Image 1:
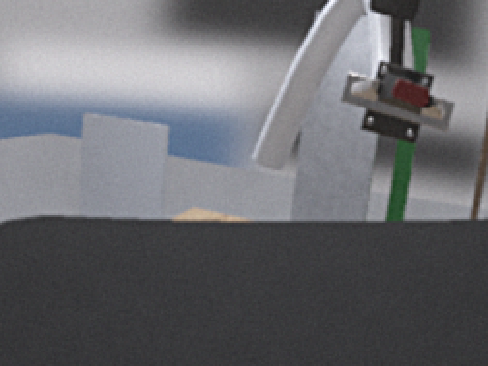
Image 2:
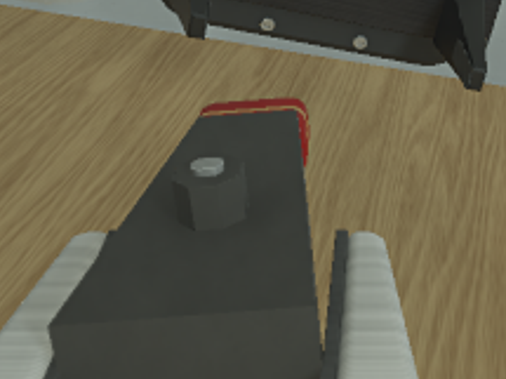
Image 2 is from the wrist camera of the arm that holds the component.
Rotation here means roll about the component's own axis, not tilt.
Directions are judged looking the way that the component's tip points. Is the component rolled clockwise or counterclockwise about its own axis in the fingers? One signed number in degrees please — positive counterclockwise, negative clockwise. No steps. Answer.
+4.2

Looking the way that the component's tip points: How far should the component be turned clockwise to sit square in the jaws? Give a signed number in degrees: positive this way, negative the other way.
+4.2

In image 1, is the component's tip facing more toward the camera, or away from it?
toward

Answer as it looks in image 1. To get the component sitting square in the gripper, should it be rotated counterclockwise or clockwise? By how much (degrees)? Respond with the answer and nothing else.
4.2° counterclockwise

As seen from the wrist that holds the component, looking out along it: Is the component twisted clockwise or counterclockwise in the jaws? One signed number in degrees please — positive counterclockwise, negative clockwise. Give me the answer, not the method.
+4.2
